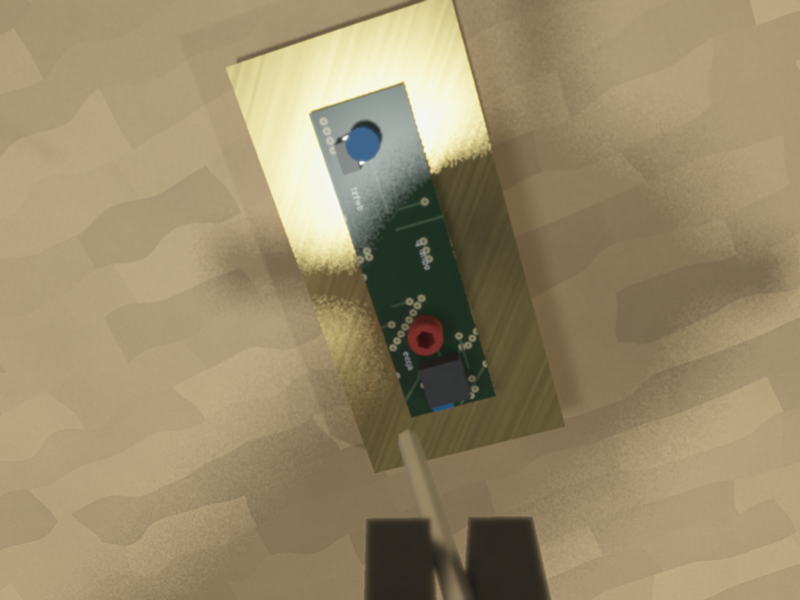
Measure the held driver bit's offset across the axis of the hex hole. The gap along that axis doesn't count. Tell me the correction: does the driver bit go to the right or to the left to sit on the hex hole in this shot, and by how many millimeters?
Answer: To the right, 2.6 millimeters
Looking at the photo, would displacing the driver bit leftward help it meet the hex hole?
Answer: No
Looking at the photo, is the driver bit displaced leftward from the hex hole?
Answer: Yes
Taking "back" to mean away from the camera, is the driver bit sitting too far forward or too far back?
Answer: too far back
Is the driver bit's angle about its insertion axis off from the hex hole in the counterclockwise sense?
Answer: No.
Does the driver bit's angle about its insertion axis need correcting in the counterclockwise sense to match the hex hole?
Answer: Yes.
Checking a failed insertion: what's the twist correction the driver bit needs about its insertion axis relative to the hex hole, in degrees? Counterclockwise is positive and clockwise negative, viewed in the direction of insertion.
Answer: 17°
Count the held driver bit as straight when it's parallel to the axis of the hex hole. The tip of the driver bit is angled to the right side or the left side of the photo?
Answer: It is angled to the left side.
